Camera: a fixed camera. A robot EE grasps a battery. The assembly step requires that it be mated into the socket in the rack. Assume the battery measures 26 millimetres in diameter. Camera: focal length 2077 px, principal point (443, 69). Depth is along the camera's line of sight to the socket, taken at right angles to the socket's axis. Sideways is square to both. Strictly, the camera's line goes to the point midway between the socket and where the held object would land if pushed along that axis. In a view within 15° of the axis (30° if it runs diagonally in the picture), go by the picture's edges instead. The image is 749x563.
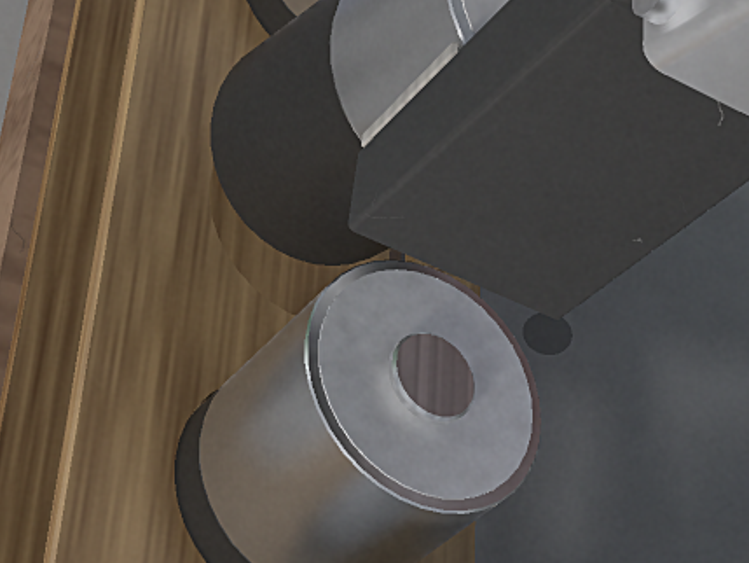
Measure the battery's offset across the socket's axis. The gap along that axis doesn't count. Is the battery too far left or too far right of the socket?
left

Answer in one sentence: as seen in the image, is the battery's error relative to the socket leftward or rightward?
Its error is leftward.

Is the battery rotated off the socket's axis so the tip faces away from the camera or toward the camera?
away
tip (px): (318, 149)
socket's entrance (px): (314, 220)
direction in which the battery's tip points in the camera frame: [-0.50, 0.31, 0.81]
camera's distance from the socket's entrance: 23.5 cm
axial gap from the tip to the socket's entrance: 0.0111 m
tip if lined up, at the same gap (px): (363, 172)
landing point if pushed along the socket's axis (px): (270, 199)
